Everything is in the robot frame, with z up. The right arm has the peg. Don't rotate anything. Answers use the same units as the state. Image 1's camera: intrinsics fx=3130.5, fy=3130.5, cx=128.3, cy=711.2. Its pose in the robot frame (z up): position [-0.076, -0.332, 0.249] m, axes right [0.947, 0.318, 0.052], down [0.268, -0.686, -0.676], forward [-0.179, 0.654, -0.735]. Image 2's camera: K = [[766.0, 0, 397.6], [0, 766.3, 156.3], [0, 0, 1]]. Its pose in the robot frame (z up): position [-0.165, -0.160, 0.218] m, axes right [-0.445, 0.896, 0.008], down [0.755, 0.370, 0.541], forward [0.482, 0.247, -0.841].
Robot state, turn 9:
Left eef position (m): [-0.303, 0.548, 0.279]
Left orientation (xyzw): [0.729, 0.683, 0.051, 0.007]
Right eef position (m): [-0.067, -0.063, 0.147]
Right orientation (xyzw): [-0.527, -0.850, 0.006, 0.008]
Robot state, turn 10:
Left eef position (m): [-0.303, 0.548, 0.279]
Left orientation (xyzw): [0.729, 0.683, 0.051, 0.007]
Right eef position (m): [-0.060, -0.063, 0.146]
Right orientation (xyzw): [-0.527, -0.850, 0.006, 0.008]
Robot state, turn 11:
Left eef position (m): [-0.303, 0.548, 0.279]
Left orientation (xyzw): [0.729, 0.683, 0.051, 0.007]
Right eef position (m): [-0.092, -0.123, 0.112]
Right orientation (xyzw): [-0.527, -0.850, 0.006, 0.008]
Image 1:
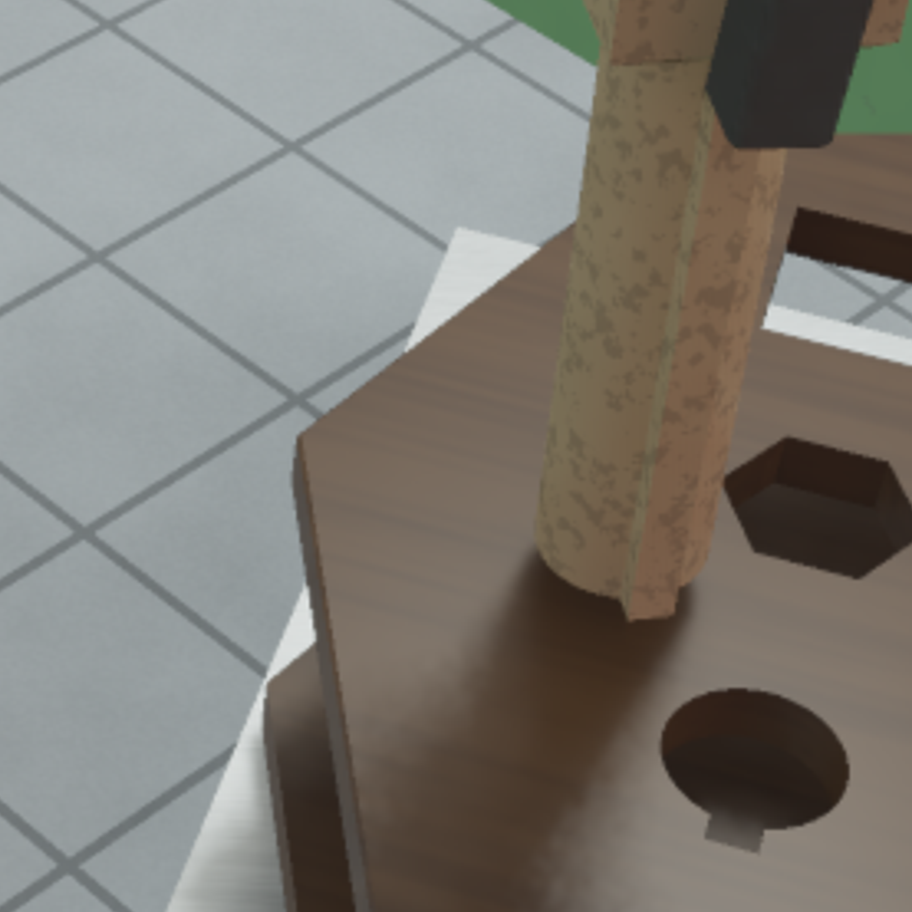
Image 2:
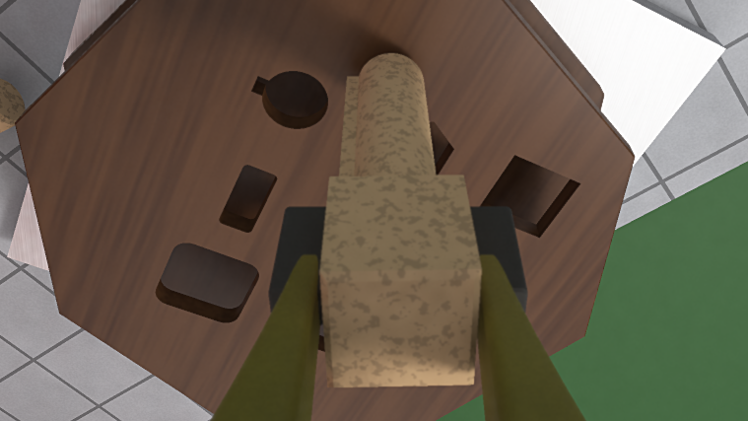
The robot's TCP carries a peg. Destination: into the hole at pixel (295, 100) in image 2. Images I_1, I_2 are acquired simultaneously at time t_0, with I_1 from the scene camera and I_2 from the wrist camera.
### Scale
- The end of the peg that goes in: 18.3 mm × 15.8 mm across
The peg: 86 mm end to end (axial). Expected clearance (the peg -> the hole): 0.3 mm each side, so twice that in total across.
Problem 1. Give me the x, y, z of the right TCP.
[-0.092, -0.123, 0.112]
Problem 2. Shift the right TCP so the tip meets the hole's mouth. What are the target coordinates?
[-0.076, -0.141, 0.109]
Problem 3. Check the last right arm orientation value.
[-0.527, -0.850, 0.006, 0.008]
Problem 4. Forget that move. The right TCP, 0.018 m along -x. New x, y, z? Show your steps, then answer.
Now at [-0.092, -0.123, 0.112]
Move by [-0.018, 0.000, 0.000]
x: -0.092 - 0.018 = -0.110
y: -0.123 + 0.000 = -0.123
z: 0.112 + 0.000 = 0.112
=> [-0.110, -0.123, 0.112]
